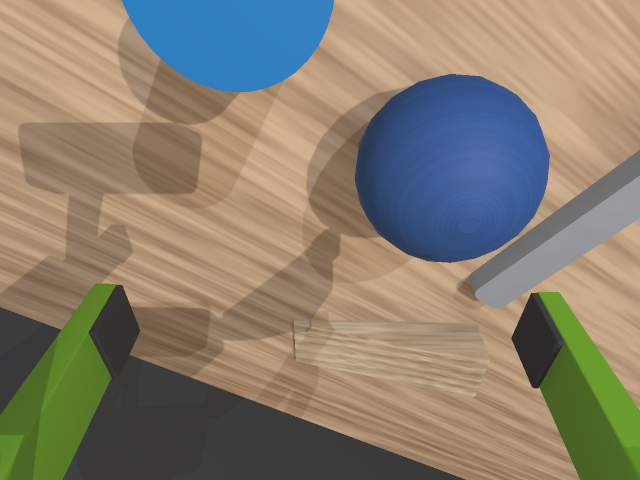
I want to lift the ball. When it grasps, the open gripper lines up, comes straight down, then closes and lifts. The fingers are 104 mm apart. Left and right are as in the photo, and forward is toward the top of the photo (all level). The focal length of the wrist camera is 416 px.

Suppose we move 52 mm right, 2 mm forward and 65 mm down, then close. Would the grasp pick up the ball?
Yes
